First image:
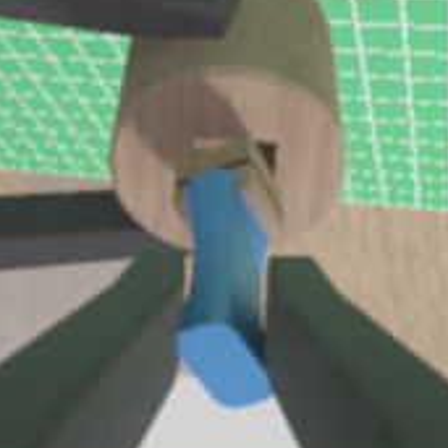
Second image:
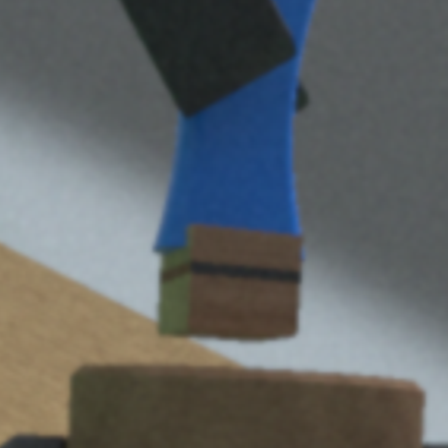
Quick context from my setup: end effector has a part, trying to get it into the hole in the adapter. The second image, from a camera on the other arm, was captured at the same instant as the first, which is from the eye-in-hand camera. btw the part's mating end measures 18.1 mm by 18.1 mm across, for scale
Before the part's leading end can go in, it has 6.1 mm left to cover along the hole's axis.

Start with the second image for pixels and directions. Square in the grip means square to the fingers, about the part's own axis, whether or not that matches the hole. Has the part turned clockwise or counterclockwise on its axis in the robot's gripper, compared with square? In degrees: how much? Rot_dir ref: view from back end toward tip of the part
counterclockwise, 27 degrees
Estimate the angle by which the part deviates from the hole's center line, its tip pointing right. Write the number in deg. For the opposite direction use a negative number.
0
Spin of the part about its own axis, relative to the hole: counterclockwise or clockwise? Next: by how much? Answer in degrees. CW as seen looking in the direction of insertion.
counterclockwise, 27 degrees
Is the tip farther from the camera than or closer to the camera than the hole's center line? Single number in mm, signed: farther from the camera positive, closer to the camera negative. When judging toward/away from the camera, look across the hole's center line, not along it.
0.1
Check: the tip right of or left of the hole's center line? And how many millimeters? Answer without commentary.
left, 4.5 mm
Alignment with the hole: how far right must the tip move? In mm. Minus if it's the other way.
4.5
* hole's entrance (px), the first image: x=233, y=174
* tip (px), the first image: x=230, y=175
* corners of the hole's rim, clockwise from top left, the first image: x=190, y=138, x=277, y=141, x=272, y=207, x=190, y=205
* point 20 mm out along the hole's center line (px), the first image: x=231, y=230
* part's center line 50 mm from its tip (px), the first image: x=225, y=340
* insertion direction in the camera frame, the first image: [0.01, -0.70, 0.71]
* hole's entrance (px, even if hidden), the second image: x=251, y=375
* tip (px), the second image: x=225, y=336
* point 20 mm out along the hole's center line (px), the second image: x=257, y=252
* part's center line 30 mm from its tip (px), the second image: x=233, y=151
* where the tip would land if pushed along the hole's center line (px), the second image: x=223, y=374
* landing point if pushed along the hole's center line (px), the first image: x=231, y=159
